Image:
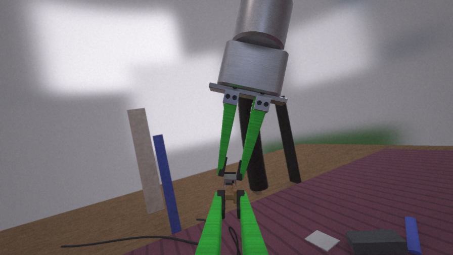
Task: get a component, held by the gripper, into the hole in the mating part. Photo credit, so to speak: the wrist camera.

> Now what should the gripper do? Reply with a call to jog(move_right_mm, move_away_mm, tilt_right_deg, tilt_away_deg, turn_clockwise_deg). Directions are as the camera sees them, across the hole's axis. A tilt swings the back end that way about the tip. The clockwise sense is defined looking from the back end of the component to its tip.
jog(-0.4, 8.5, -1, 14, 1)
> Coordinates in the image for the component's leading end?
(230, 188)
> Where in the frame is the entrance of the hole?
(230, 185)
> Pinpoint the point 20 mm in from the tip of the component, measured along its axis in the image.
(230, 192)
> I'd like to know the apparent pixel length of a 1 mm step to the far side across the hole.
0.8
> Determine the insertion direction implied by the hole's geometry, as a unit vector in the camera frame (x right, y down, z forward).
[0.02, -0.09, 1.00]
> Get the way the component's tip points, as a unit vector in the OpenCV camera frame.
[0.01, 0.15, 0.99]
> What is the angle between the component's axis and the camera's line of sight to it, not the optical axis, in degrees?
10
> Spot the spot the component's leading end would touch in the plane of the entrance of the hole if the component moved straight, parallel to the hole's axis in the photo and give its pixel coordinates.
(230, 177)
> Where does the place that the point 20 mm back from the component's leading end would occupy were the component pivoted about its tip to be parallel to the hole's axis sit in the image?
(230, 198)
